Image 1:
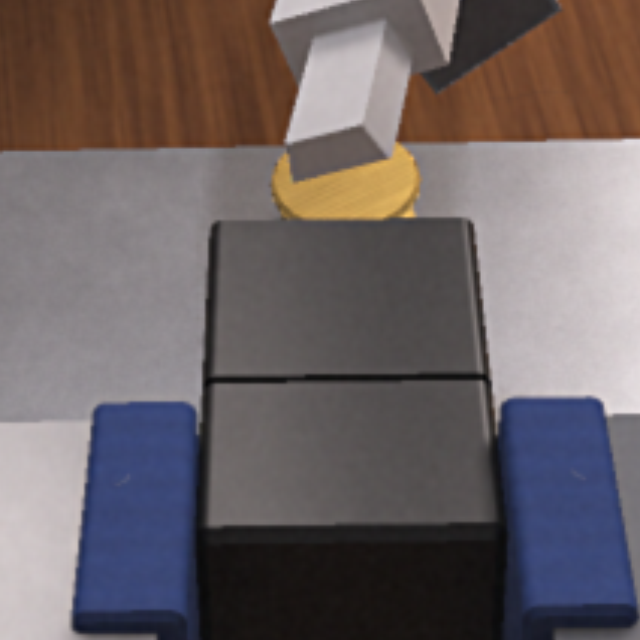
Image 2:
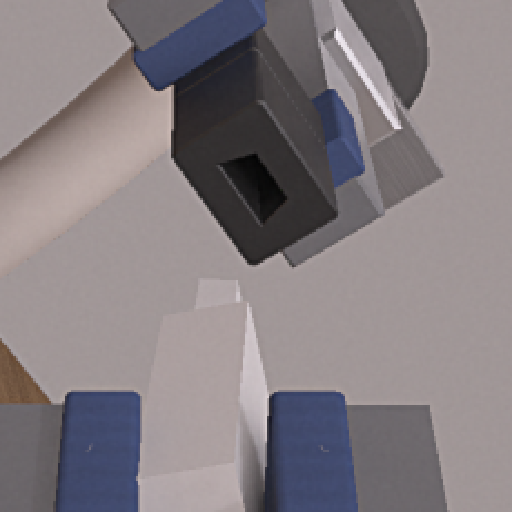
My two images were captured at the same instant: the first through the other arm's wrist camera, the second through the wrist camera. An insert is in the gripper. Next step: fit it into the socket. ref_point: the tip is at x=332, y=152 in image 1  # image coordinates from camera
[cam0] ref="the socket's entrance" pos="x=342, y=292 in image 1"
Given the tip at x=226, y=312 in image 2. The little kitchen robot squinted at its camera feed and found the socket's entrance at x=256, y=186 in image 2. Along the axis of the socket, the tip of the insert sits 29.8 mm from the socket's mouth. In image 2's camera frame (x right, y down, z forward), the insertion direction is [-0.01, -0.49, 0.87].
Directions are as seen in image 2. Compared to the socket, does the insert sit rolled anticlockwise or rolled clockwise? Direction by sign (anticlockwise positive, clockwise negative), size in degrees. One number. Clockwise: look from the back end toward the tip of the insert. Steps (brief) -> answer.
Across its tip, its midline runs from x=209, y=315 to x=243, y=309
Matched to the socket, that would run from x=211, y=321 to x=240, y=303
So it's rolled about 21° clockwise
Answer: -21

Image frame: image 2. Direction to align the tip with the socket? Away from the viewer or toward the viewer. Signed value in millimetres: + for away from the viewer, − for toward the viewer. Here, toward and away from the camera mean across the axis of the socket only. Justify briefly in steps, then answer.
Image 2: tip at x=226, y=312, socket at x=256, y=186
Image 1: tip at x=332, y=152, socket at x=342, y=292
Let g be the gap along the axis, d the offset away from image 2's camera, and s the offset to the right in image 2
s ≈ -4.9 mm
In image 2 it looks 14.9 mm out along the axis: 0.4 g + 0.91 d + 0.02 s = 14.9
In image 1 it looks 12.8 mm out along the axis: 0.59 g - 0.38 d + 0.71 s = 12.8
Solving: g = 29.8 mm, d = 3.4 mm
Answer: -3.4

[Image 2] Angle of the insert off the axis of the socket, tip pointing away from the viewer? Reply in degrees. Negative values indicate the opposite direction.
8
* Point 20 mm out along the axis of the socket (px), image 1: x=338, y=156
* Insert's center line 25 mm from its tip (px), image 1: x=366, y=12
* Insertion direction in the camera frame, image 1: [0.01, 0.62, -0.78]
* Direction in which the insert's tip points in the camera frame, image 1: [-0.14, 0.64, -0.76]
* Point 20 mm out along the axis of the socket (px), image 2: x=262, y=250
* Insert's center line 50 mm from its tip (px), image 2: x=205, y=494
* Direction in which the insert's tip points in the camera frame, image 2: [0.05, -0.36, 0.93]
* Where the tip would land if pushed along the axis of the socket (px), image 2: x=221, y=210
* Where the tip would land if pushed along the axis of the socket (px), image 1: x=337, y=351
